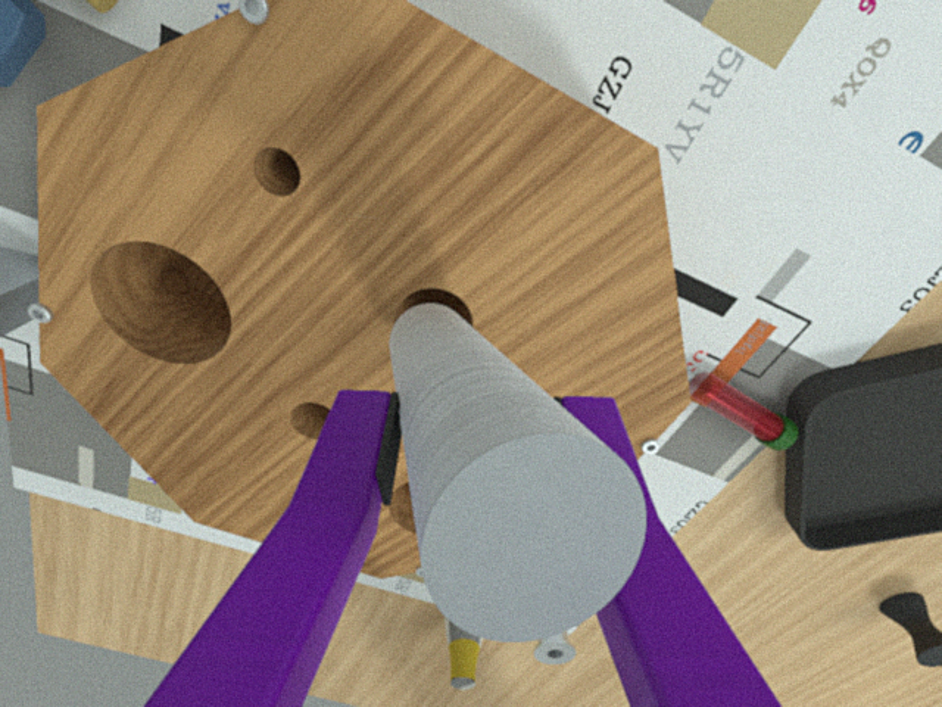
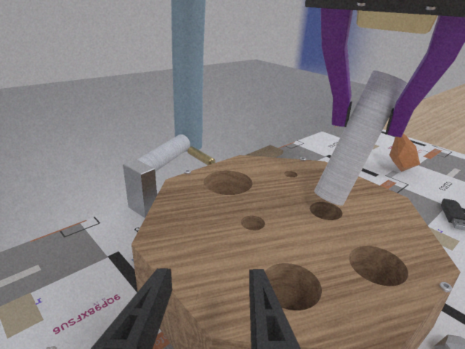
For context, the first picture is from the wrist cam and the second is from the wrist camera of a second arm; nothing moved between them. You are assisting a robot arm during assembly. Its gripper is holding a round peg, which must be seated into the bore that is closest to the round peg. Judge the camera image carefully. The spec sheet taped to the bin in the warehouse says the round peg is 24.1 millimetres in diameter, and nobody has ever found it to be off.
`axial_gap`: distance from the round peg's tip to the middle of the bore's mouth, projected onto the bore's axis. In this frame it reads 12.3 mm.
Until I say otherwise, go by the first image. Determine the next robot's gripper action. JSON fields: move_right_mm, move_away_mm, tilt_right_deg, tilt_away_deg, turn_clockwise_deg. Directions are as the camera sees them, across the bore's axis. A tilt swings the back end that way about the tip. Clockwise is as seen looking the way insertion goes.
{"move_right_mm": 0.0, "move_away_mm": 0.0, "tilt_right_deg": -9, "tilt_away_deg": 20, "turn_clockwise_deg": 0}
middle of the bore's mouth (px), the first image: (434, 324)
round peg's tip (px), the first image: (430, 343)
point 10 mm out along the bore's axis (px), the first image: (431, 339)
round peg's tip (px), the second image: (328, 197)
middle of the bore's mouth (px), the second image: (325, 210)
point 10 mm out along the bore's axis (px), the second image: (328, 199)
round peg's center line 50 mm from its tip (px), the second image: (359, 137)
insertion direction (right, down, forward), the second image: [-0.05, 0.88, 0.48]
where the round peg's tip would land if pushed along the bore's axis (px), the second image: (325, 210)
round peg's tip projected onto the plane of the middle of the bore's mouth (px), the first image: (434, 324)
